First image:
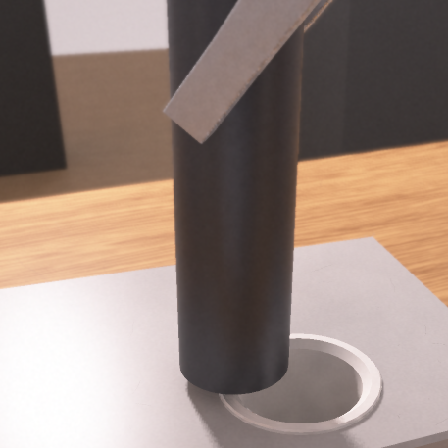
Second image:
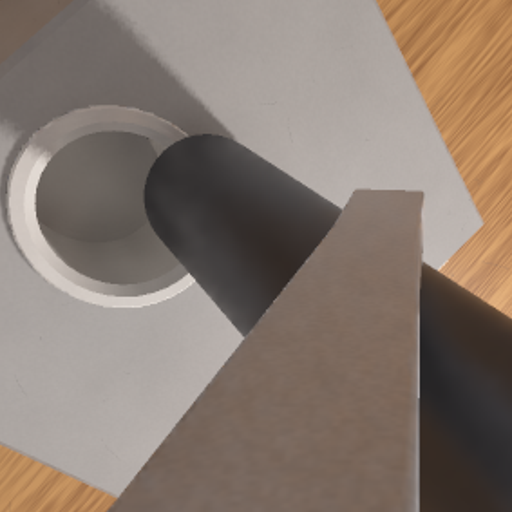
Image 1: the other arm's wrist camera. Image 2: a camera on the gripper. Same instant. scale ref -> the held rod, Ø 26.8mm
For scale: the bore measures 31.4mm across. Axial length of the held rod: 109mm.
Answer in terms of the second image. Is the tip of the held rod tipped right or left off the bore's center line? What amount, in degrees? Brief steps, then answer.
Tip at (211, 200)
50 mm back along its center line: (319, 295)
If it were straight, that would be at (324, 288)
The difference has a component of 5.7 px left
At about 5.81 px/mm, that's 5.7 / 5.81 = 1.0 mm
Its back end leans asin(1.0 / 50) = 1° that way, so its tip points right
Answer: Right, 1°
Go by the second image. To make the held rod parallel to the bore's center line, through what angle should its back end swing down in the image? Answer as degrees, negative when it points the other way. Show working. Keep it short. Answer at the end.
Tip at (211, 200)
50 mm back along its center line: (319, 295)
If it were straight, that would be at (324, 288)
The difference has a component of 5.0 px down in the image
At about 5.63 px/mm, that's 5.0 / 5.63 = 0.9 mm
Its back end leans asin(0.9 / 50) = 1° that way, so its tip points up in the image
Answer: -1
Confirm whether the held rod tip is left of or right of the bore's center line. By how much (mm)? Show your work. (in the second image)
Tip at (211, 200), bore at (127, 215)
Gap along the axis ≈ 2.3 mm
Pushed straight in, it lands at (207, 197)
Its miss has a component of 81.4 px right
Scale that way ≈ 4.92 px/mm
Offset = 81.4 / 4.92 = 16.5 mm
Answer: Right, 16.5 mm
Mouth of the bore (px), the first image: (300, 377)
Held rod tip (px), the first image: (234, 362)
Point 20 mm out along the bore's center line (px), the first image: (301, 307)
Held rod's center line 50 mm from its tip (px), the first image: (235, 170)
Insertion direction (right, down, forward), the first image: [-0.04, 0.88, 0.48]
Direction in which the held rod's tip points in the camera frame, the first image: [-0.06, 0.88, 0.46]
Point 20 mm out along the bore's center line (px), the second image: (157, 248)
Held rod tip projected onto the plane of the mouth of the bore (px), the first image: (234, 369)
